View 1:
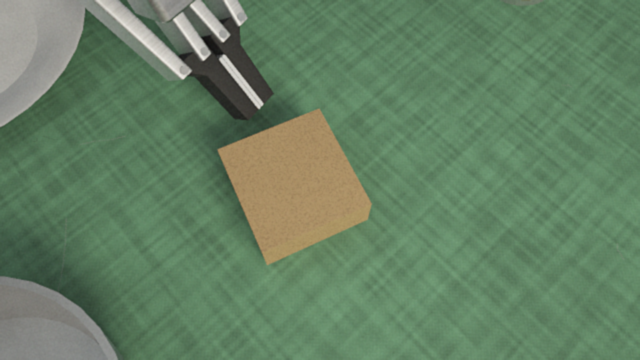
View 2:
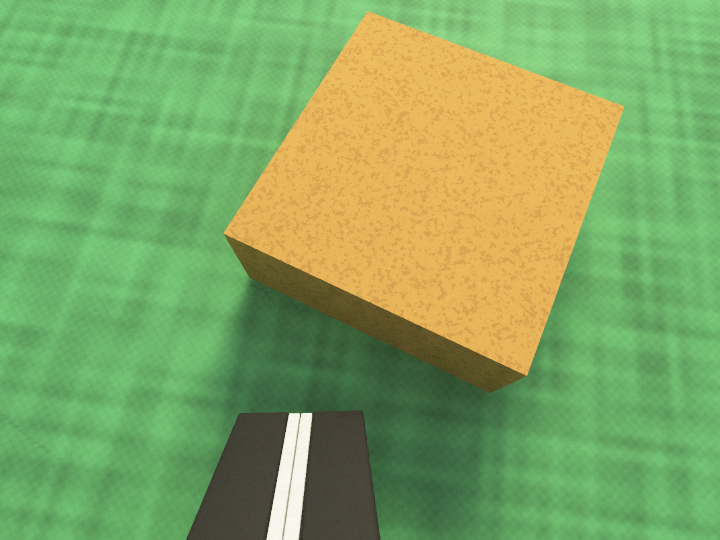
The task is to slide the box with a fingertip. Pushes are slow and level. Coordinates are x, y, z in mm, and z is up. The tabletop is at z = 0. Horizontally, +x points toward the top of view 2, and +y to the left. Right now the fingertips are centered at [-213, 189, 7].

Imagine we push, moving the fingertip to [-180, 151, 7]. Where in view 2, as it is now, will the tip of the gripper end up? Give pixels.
[485, 288]

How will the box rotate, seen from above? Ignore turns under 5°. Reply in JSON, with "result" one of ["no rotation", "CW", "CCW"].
{"result": "CCW"}

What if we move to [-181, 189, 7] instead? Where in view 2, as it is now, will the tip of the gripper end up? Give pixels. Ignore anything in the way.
[309, 292]

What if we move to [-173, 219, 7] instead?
[172, 255]
